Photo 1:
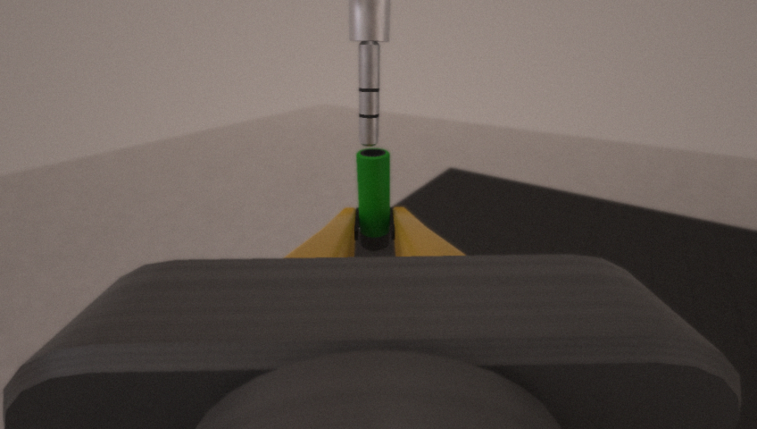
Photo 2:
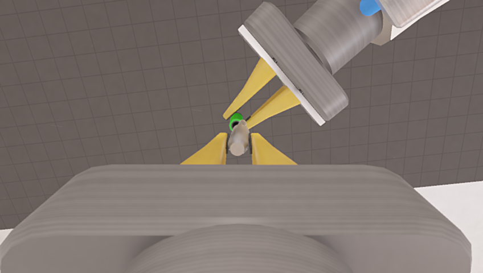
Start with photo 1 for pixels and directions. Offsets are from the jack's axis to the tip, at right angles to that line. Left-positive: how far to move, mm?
-1 mm
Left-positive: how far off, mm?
1 mm
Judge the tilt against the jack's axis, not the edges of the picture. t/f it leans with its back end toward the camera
false
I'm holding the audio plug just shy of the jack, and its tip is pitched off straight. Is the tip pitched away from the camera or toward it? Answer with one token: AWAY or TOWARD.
TOWARD
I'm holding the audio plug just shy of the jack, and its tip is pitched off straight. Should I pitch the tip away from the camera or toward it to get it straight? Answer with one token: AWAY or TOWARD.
AWAY
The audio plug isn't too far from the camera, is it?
No, it isn't.
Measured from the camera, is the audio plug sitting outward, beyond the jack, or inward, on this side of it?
Inward
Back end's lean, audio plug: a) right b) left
a
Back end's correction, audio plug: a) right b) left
b
